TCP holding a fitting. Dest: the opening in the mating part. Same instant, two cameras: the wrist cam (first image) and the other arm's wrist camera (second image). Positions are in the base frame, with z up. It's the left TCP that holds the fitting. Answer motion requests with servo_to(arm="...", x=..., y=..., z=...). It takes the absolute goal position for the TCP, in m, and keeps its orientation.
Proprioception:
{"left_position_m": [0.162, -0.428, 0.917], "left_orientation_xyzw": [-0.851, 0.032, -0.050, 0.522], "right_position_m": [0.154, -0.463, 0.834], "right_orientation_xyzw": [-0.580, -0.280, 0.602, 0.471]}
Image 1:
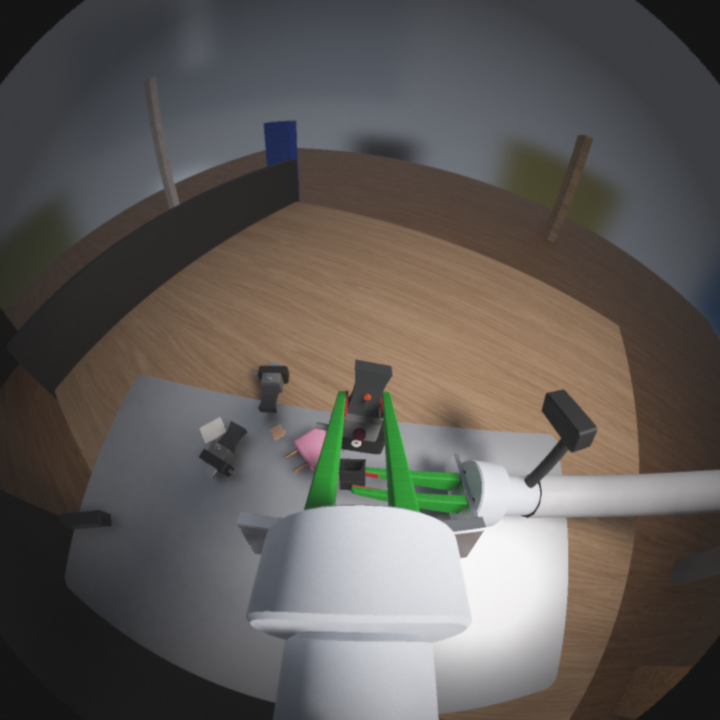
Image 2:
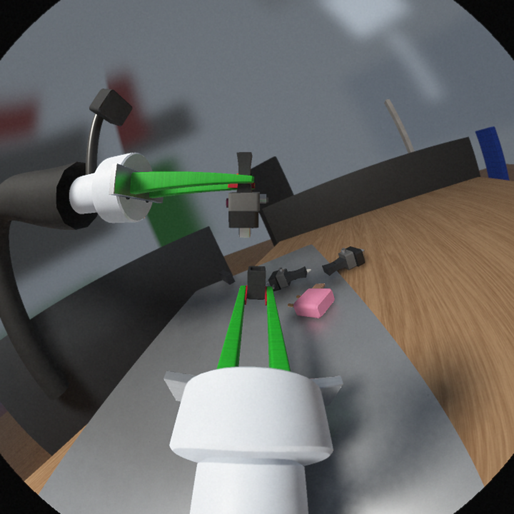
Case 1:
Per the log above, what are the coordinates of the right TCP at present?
[0.154, -0.463, 0.834]
